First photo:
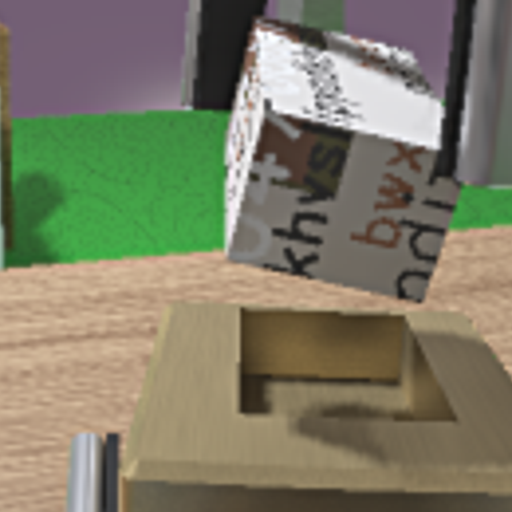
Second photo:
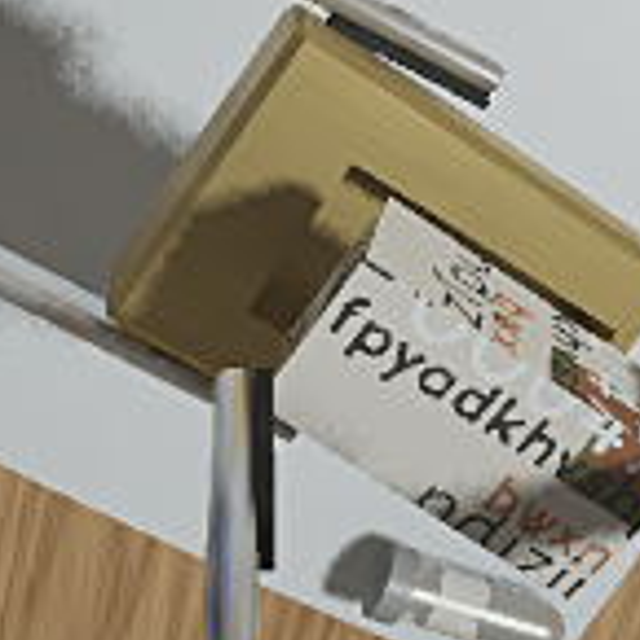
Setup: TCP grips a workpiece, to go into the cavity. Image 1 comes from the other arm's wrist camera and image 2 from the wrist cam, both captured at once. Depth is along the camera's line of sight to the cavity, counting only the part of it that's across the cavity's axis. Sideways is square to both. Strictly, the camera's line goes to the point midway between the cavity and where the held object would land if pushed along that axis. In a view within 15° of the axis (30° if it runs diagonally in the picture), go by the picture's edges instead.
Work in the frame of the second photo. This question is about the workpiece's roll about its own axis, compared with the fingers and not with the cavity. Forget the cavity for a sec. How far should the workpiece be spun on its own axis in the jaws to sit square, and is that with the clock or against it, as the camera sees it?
31 degrees against the clock
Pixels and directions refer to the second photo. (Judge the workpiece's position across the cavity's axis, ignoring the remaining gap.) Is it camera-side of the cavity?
Yes.
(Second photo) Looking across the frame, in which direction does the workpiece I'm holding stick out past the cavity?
To the right.
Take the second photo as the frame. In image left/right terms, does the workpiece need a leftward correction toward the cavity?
Yes
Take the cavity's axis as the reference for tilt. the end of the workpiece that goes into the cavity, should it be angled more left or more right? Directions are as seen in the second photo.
left
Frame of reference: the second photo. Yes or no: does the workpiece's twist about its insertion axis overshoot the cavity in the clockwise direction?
No
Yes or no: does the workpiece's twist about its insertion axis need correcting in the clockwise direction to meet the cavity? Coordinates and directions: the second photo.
Yes
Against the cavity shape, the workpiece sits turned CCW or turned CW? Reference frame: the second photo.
CCW
